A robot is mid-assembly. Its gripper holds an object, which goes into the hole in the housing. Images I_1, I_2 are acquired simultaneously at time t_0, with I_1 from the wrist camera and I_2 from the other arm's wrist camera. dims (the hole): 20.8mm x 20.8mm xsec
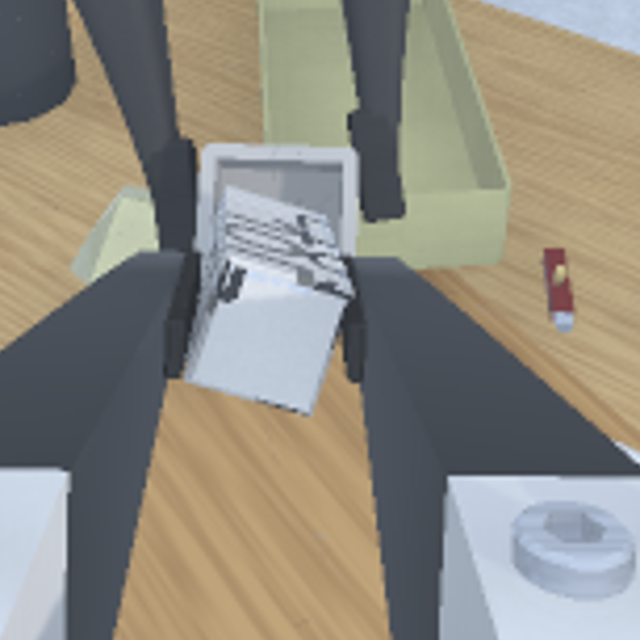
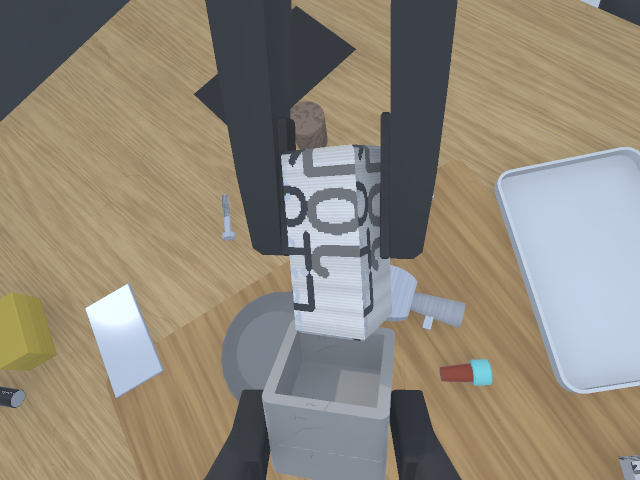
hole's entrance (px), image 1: [276, 225]
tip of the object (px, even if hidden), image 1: [259, 248]
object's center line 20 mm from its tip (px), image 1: [264, 290]
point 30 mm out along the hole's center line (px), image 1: [267, 205]
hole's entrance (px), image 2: [333, 361]
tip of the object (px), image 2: [345, 324]
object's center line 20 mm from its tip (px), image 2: [339, 234]
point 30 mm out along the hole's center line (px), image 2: [329, 244]
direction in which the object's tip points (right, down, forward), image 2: [0.07, 0.98, 0.16]
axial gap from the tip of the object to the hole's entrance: 7.4 mm
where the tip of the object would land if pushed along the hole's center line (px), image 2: [346, 349]
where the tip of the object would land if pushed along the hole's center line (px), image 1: [261, 251]

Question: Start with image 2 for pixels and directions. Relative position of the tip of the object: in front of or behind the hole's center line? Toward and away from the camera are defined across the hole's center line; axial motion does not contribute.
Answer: behind

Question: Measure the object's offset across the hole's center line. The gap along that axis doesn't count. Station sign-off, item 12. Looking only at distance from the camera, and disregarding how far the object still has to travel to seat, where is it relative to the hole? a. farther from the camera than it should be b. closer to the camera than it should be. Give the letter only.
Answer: a

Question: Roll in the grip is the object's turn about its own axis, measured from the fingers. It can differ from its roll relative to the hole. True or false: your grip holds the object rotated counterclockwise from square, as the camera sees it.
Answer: False

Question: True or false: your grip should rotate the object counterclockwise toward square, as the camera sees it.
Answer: True

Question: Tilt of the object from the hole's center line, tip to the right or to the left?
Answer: right

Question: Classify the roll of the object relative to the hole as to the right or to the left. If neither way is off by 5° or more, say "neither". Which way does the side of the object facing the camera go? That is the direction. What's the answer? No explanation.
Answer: left

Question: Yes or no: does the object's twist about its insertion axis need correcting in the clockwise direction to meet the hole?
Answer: No

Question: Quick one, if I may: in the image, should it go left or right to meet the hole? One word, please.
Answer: left

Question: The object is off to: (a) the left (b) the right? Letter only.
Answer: b

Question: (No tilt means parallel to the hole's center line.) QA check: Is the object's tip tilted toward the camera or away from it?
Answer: The tip is tilted 20° toward the camera.
